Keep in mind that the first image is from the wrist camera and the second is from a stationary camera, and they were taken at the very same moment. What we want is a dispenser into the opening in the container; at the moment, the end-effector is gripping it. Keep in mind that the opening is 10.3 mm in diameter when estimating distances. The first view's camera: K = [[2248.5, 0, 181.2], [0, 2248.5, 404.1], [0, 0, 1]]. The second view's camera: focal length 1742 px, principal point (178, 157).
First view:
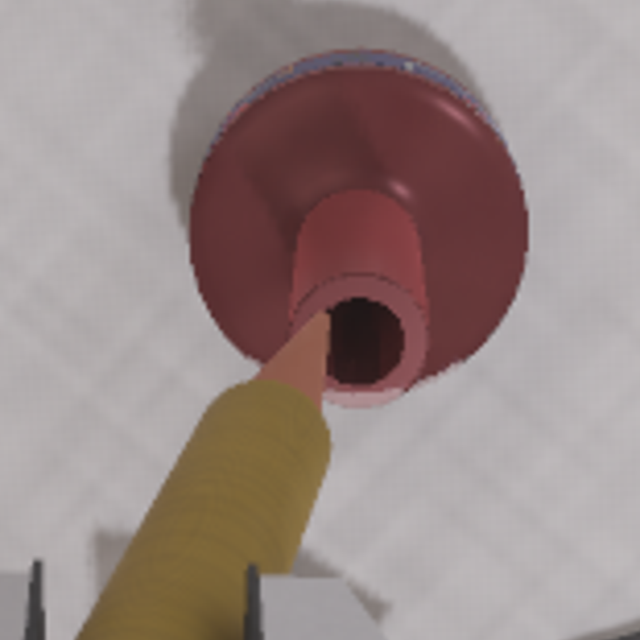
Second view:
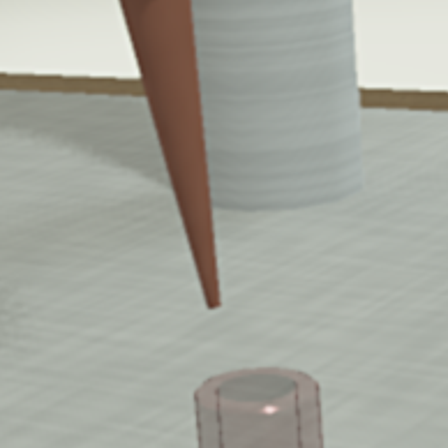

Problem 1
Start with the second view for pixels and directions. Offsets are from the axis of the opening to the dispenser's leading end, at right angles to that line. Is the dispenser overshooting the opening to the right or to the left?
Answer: left
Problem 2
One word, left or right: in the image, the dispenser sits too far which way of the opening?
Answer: left
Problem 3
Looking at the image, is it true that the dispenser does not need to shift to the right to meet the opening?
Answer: No
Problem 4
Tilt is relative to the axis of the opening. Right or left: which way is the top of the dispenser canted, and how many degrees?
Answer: Left, 6 degrees
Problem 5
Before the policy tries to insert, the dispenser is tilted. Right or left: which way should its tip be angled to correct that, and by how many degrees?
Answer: Left, 6 degrees
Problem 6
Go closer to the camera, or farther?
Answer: Closer.
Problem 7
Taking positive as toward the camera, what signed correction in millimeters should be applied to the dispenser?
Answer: +5 mm
